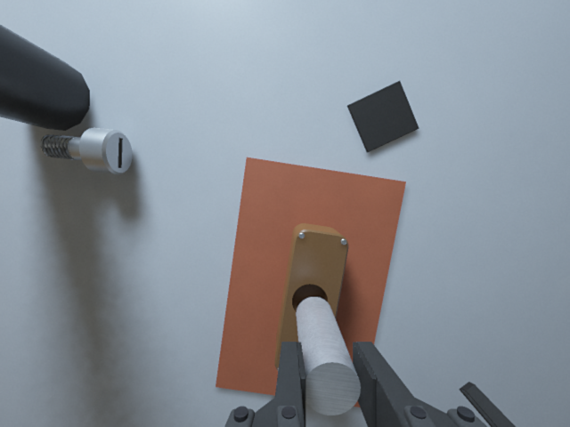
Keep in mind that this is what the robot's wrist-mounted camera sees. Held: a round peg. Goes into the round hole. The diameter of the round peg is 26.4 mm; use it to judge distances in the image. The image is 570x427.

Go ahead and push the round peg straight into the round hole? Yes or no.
Yes. It's lined up and straight, so slide it straight in.
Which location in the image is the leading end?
(314, 314)
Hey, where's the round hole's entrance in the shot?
(309, 301)
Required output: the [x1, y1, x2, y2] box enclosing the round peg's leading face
[296, 296, 331, 331]
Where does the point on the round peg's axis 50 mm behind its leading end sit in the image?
(325, 361)
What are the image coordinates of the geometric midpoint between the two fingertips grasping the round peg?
(326, 364)
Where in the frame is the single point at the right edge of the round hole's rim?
(327, 297)
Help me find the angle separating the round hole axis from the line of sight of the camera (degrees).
26°
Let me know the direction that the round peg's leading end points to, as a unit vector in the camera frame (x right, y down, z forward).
[0.00, -0.09, 1.00]
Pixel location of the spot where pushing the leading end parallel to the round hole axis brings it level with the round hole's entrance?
(310, 300)
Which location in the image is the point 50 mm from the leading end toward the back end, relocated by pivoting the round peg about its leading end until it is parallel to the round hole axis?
(325, 361)
